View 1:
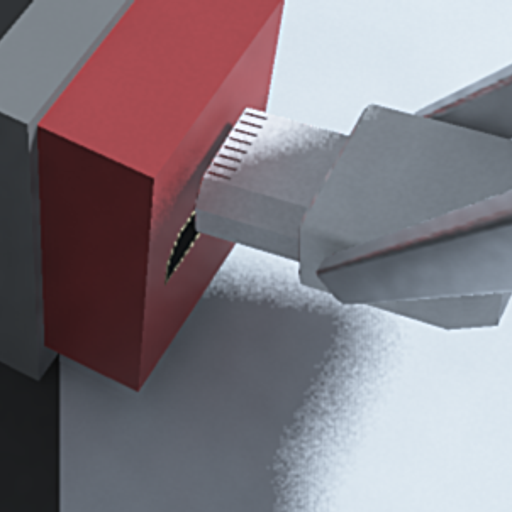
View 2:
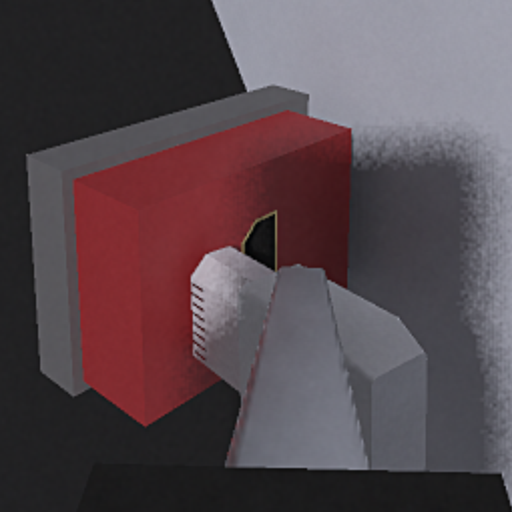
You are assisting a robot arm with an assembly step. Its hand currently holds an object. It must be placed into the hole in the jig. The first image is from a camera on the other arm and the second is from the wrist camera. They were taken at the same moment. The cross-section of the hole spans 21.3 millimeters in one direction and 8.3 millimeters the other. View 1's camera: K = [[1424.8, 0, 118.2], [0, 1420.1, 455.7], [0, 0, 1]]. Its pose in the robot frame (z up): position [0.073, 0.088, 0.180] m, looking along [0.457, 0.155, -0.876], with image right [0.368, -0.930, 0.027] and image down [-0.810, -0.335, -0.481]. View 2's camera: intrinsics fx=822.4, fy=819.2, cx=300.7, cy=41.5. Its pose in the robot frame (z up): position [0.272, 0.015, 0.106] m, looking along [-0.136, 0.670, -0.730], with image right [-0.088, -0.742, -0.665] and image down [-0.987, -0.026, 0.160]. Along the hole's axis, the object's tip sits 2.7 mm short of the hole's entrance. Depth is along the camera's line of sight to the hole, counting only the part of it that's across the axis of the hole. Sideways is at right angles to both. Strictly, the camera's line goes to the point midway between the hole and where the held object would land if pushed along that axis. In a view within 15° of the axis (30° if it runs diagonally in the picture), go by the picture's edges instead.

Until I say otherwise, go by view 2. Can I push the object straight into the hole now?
No. Tilt the object's rear end 3° up in the image and 8° away from the camera, pivoting on its leading end. Move the object 9 mm up in the image and 11 mm away from the camera. Then slide it straight in.
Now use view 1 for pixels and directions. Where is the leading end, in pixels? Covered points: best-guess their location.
[224, 161]
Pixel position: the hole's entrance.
[200, 216]
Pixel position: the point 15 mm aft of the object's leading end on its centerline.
[321, 189]
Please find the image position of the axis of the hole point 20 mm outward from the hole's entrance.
[317, 270]
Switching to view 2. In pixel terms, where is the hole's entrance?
[259, 272]
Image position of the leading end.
[211, 308]
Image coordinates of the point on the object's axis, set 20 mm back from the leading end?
[283, 358]
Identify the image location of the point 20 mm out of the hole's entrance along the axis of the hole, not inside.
[342, 312]
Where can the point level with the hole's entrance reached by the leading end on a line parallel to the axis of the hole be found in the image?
[201, 303]
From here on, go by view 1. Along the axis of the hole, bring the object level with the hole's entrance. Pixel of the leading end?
[208, 154]
